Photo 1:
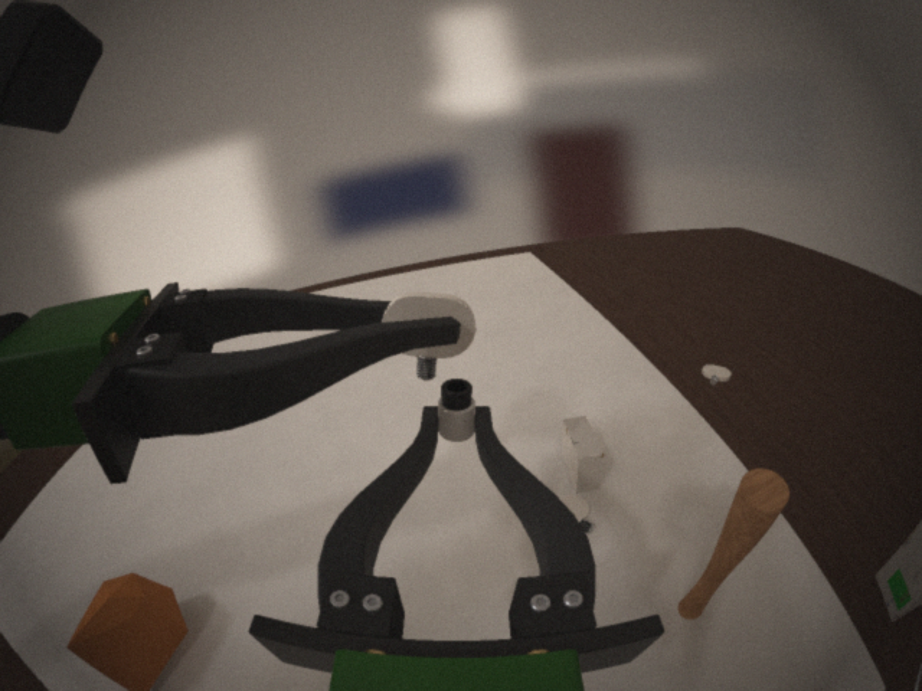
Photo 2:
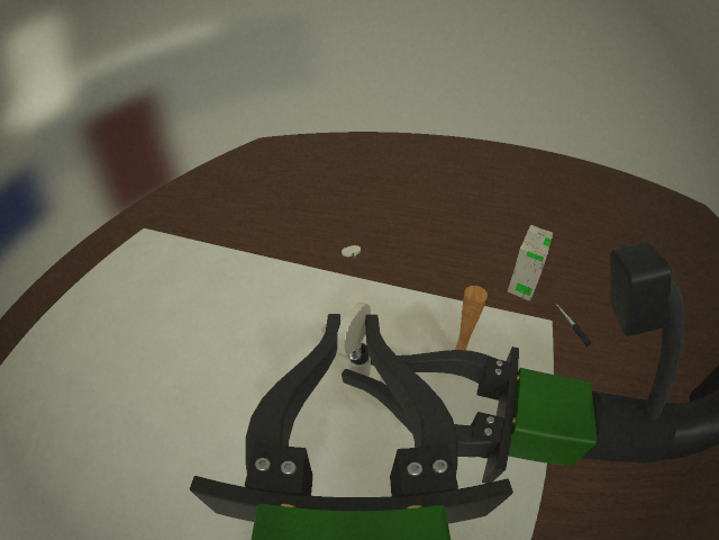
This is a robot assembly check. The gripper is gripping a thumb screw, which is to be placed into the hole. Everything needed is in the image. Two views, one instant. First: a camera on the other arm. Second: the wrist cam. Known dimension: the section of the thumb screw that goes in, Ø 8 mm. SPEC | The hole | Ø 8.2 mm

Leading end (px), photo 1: [426, 376]
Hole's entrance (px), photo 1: [456, 385]
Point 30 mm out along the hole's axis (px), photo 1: [456, 317]
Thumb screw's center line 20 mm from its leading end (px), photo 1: [428, 329]
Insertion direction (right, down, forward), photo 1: [0.00, 0.90, 0.44]
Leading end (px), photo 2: [354, 356]
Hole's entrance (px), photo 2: [359, 349]
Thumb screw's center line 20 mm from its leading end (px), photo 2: [354, 330]
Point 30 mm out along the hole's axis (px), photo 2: [359, 313]
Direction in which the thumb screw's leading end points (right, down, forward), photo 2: [-0.01, 0.90, 0.43]
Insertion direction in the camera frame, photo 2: [0.01, 0.86, 0.51]
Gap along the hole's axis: 6.4 mm
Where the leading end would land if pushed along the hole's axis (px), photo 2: [354, 363]
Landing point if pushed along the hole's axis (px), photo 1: [426, 389]
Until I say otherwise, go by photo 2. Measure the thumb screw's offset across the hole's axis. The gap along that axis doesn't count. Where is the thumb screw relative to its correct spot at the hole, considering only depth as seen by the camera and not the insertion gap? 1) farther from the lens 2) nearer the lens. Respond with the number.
2
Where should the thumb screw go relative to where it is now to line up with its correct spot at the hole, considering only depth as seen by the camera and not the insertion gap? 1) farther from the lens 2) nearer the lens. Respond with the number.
1
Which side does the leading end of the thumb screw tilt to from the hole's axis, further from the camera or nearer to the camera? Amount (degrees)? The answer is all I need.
5° nearer
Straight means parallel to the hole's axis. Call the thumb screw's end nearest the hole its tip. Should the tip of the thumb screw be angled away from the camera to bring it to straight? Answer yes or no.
yes
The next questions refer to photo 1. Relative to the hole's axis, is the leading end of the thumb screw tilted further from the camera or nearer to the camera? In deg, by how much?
1° nearer
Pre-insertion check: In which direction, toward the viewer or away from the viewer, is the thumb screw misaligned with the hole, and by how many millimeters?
Toward the viewer, 2.3 mm
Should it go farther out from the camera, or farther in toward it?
Farther out from the camera, 2.3 mm.
